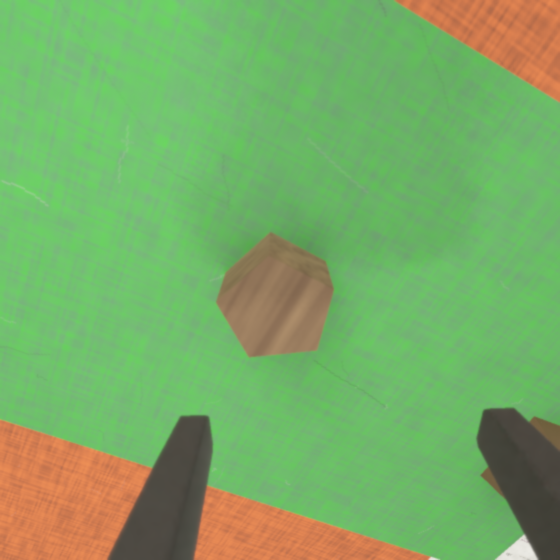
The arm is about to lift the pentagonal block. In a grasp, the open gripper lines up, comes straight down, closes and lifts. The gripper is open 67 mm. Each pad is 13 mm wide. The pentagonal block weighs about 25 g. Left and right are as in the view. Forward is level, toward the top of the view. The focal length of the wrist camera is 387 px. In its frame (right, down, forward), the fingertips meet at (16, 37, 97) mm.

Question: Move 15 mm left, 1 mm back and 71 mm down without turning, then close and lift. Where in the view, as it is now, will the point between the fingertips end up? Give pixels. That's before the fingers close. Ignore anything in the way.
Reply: (283, 299)

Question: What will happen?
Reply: It's held firmly, and lifts cleanly.

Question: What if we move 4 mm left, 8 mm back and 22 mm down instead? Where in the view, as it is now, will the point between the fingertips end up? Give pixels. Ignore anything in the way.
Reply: (319, 394)

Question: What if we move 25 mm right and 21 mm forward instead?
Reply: (462, 360)
